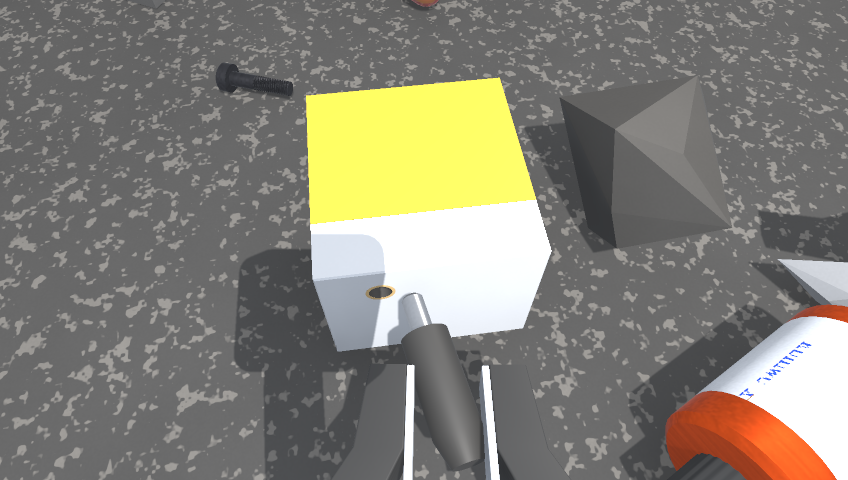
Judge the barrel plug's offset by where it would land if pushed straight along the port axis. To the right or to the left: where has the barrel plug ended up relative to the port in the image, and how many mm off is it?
To the right, 7.6 mm

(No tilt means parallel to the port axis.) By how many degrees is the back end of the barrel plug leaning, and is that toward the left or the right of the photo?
10°, toward the right.

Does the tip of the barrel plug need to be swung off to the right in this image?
Yes.
